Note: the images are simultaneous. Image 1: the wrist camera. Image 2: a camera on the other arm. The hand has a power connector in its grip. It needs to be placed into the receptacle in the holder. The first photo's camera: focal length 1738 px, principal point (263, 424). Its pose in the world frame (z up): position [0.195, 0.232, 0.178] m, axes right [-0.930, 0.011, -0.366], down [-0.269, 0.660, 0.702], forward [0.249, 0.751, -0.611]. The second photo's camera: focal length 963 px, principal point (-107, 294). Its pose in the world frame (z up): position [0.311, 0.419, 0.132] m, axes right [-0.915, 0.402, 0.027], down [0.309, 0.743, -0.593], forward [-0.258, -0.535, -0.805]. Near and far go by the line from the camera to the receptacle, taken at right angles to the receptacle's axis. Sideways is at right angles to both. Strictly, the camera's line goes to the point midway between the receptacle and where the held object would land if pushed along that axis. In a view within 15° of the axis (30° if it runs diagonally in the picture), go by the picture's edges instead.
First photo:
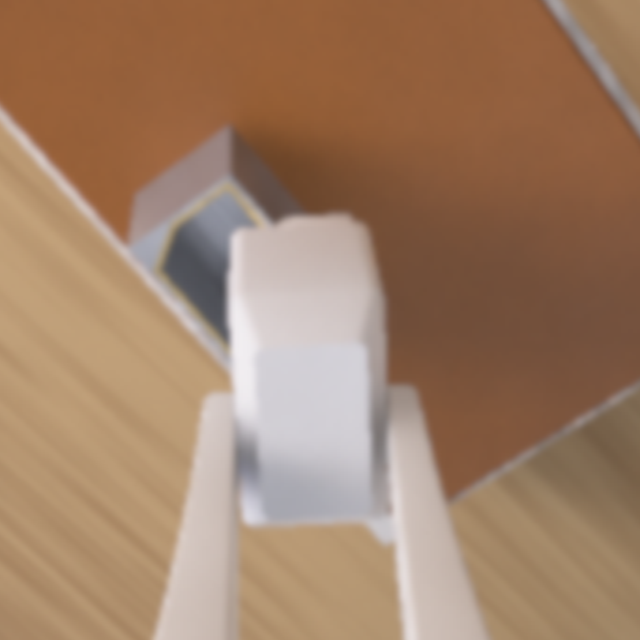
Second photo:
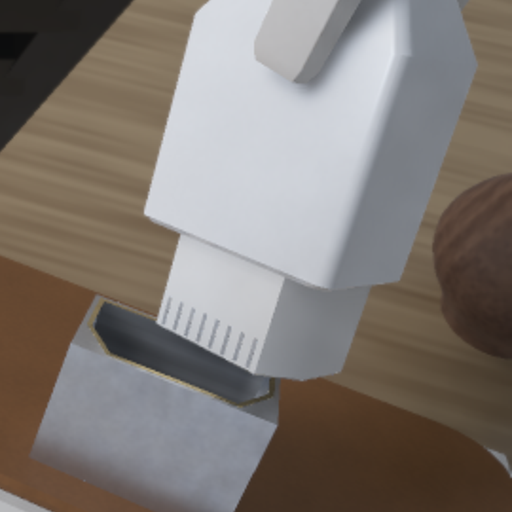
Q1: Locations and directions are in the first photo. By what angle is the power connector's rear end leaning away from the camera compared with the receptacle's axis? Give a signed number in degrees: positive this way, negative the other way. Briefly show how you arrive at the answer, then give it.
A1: If it were straight, the power connector would be seen about 27° from end-on
It's seen about 19° from end-on
Its rear end leans 27 - 19 = 8° towards the camera, so its tip points away from the camera
Final answer: -8

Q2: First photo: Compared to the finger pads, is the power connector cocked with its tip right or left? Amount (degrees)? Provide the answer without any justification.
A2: Left, 1°

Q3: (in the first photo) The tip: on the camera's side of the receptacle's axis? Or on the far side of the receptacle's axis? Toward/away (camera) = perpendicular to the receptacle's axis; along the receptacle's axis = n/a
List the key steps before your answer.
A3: The first photo: tip at (301, 298), receptacle at (239, 283)
The second photo: tip at (235, 343), receptacle at (179, 354)
Let g be the gap along the axis, d the offset away from the first photo's camera, and s the offset to the right in the first photo
s ≈ 7.4 mm
In the first photo it looks 1.8 mm out along the axis: 0.44 g + 0.9 d - 0.04 s = 1.8
In the second photo it looks 3.7 mm out along the axis: 0.91 g - 0.23 d + 0.35 s = 3.7
Solving: g = 1.6 mm, d = 1.5 mm
Final answer: Far side

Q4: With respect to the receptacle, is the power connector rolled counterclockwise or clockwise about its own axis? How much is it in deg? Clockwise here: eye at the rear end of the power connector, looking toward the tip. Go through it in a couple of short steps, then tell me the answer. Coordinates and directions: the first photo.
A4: Across its tip, its midline runs from (250, 301) to (352, 296)
Matched to the receptacle, that would run from (261, 328) to (342, 268)
So it's rolled about 35° clockwise
Final answer: Clockwise, 35°

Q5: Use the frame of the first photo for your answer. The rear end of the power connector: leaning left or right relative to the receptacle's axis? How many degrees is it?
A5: 0°

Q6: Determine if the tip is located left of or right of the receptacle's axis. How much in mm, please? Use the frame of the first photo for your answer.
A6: Right, 7.4 mm

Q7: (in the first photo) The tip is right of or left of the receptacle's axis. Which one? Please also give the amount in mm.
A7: Right, 7.4 mm
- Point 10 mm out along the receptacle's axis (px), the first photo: (238, 321)
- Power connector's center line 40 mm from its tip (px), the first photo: (312, 427)
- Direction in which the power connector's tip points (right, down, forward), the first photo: [-0.01, -0.38, 0.92]
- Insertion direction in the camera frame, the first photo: [-0.01, -0.51, 0.86]
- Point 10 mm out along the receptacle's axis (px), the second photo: (212, 279)
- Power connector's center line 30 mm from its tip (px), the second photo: (312, 91)
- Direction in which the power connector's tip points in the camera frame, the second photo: [-0.16, 0.93, 0.34]
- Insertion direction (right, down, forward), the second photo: [-0.23, 0.86, 0.45]
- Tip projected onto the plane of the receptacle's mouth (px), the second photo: (229, 354)
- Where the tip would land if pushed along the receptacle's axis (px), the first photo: (301, 292)
